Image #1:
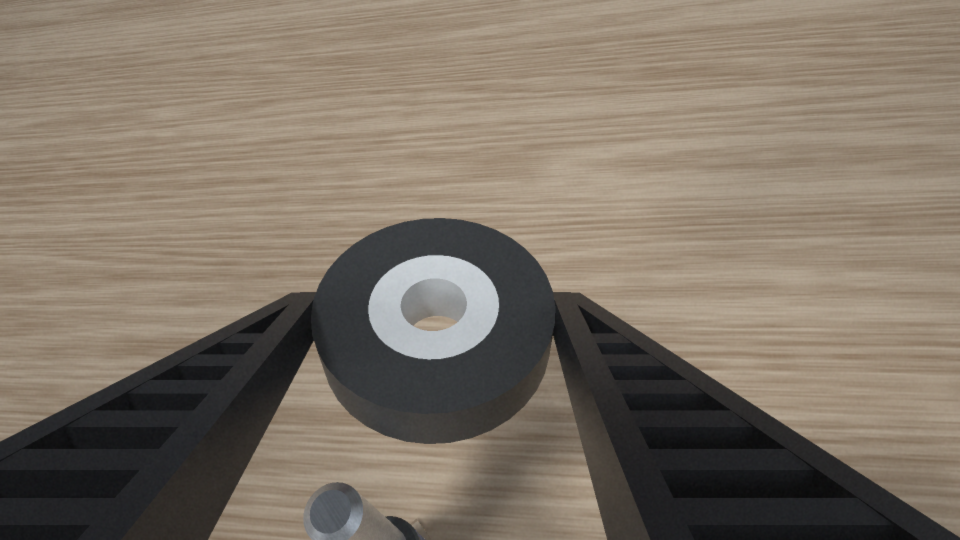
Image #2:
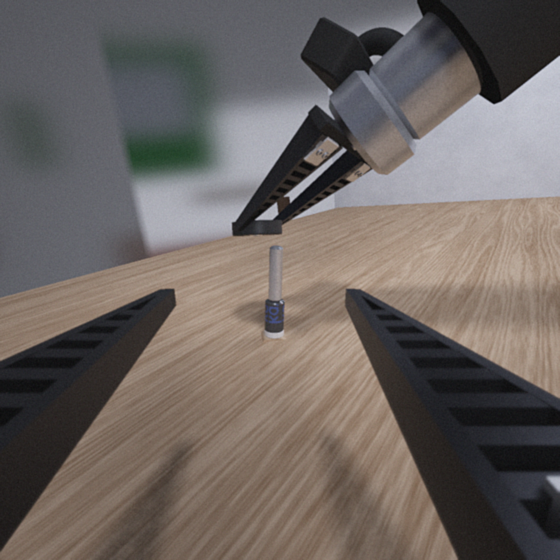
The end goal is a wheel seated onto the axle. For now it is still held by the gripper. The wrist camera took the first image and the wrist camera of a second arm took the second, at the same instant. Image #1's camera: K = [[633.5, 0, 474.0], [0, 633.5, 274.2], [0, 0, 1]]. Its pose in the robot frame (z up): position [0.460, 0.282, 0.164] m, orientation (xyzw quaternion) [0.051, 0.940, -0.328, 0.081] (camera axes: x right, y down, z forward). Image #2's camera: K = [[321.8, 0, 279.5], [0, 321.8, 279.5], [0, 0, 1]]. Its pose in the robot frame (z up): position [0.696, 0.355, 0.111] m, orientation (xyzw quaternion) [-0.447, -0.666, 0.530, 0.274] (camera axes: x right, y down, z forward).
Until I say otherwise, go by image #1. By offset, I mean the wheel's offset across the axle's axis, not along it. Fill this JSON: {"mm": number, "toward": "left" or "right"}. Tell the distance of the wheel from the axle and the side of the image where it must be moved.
{"mm": 17, "toward": "left"}
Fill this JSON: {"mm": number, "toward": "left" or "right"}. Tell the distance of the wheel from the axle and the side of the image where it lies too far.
{"mm": 17, "toward": "right"}
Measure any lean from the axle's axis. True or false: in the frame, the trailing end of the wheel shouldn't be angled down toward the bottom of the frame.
False
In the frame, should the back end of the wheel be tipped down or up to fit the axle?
down
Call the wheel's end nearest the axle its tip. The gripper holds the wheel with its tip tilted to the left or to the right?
The tip is tilted to the left.
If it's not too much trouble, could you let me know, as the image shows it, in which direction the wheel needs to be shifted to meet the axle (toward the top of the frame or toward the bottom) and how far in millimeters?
Toward the bottom of the frame, 27 mm
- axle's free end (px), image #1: (330, 511)
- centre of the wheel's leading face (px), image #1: (436, 340)
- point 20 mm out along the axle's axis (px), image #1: (285, 479)
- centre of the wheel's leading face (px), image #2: (257, 235)
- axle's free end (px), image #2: (276, 246)
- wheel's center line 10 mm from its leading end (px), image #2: (256, 222)
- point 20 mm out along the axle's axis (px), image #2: (277, 217)
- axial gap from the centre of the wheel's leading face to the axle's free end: 0.003 m
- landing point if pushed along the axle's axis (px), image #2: (257, 239)
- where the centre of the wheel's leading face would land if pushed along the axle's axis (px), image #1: (439, 348)
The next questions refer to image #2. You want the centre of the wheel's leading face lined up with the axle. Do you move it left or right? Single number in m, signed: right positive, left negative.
+0.014
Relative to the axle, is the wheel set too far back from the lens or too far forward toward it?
Too far back from the lens, 29 mm.
